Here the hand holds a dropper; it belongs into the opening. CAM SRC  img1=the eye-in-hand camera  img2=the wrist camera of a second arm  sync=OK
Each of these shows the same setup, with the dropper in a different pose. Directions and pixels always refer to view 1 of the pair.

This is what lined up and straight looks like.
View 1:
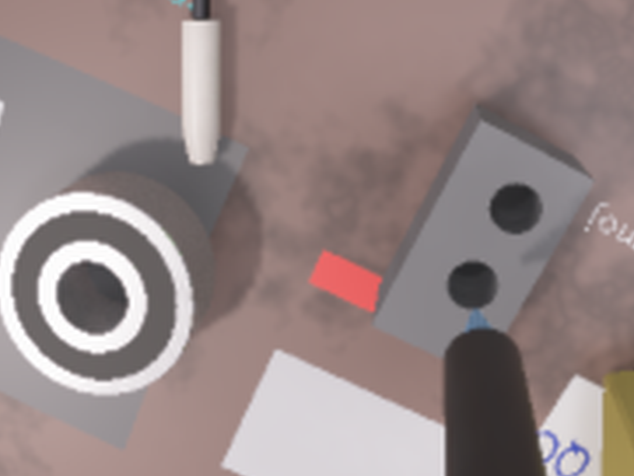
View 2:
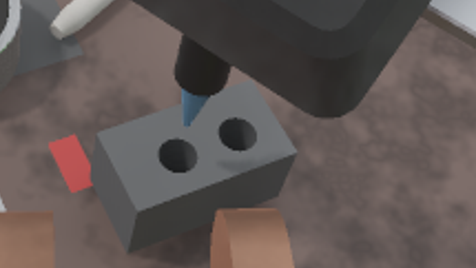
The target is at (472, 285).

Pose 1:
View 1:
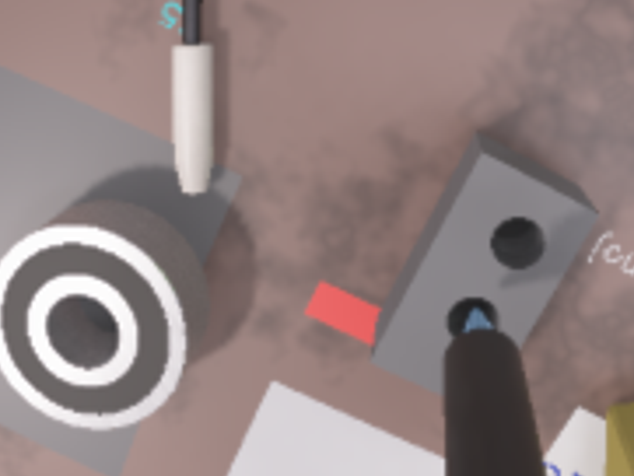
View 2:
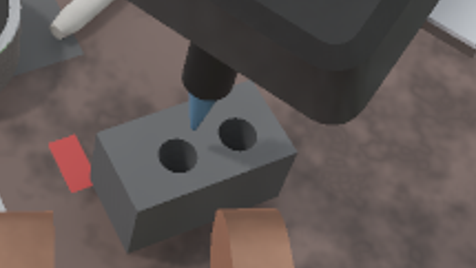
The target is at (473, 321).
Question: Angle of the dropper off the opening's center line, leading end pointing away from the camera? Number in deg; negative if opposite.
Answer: 0
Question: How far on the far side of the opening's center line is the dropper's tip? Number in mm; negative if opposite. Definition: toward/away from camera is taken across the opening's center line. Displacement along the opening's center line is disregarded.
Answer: -5
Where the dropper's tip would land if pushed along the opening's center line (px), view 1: (474, 298)
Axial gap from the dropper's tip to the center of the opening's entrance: 8 mm

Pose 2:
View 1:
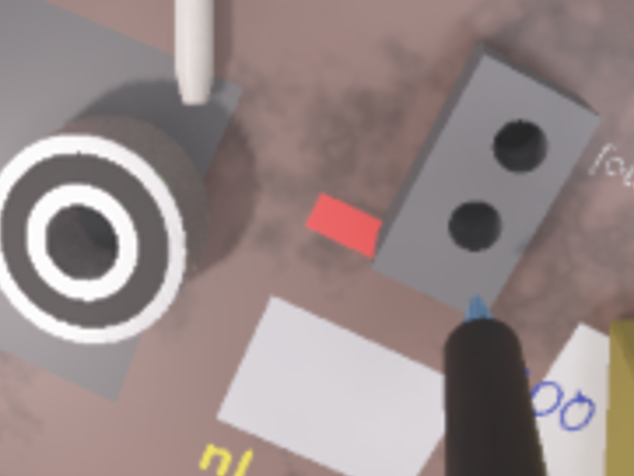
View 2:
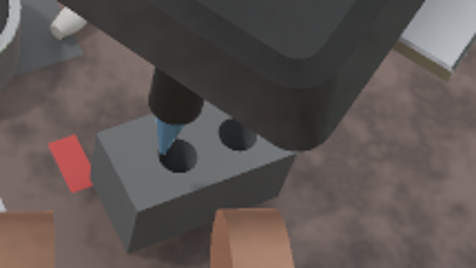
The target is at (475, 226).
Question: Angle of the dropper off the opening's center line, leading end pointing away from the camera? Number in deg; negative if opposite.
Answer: 0
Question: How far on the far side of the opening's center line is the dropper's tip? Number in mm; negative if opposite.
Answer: +9
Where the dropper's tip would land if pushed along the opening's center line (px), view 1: (473, 272)
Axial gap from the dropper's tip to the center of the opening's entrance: 14 mm

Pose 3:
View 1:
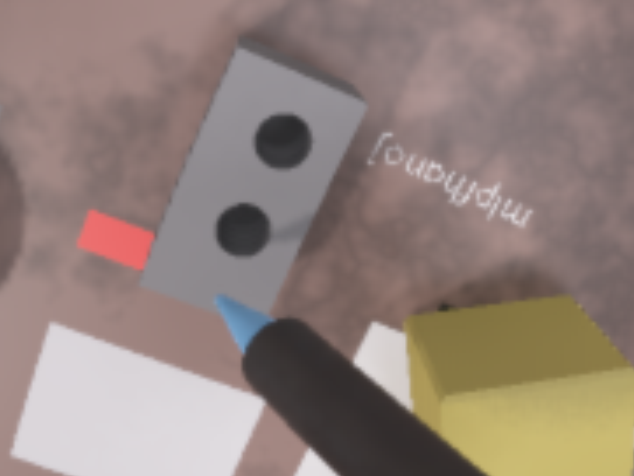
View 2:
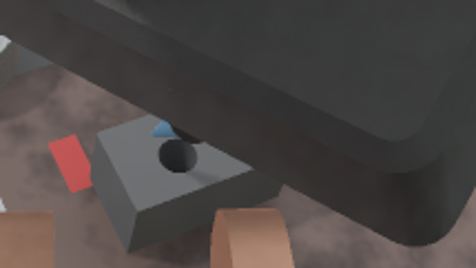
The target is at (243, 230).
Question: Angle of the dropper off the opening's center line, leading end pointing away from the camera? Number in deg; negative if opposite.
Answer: -2
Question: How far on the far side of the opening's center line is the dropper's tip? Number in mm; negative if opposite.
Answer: +8
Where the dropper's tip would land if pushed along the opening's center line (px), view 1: (221, 268)
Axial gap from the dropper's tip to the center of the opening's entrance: 15 mm
